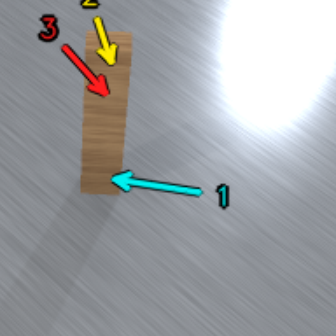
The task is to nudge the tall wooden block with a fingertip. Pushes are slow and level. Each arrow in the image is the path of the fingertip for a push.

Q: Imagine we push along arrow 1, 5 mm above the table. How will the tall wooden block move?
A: It slides along with almost no turn.
